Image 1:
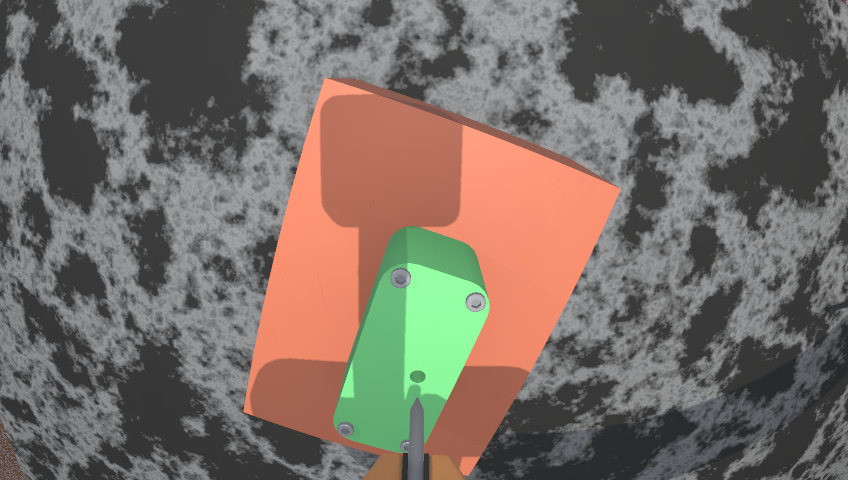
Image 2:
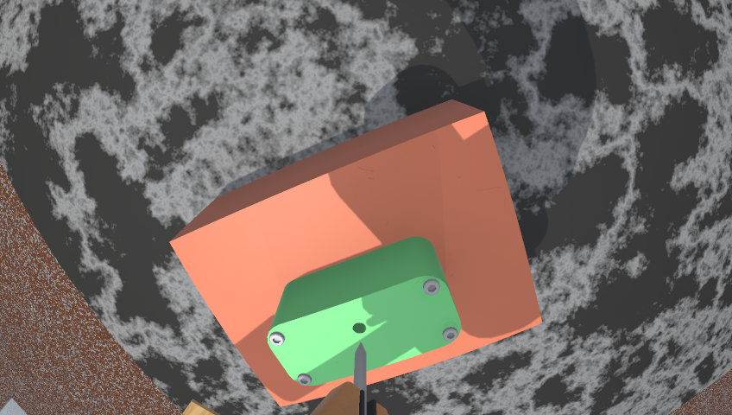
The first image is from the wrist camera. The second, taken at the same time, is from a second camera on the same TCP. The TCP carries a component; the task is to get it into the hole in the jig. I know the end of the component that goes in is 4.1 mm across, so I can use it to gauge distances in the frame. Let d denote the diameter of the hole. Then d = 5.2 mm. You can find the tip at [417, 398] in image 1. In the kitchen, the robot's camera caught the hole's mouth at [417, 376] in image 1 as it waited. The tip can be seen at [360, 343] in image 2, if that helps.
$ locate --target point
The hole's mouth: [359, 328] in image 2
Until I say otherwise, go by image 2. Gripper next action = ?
Shift the component 0.7 mm to the left and 0.7 mm further from the camera. Then slide it straight in.
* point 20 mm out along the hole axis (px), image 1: [416, 416]
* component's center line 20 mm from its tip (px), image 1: [416, 442]
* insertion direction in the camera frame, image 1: [-0.01, -0.33, 0.94]
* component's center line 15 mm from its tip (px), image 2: [360, 370]
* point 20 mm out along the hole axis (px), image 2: [358, 362]
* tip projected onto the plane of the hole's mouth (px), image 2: [361, 326]
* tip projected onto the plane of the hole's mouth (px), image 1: [417, 379]
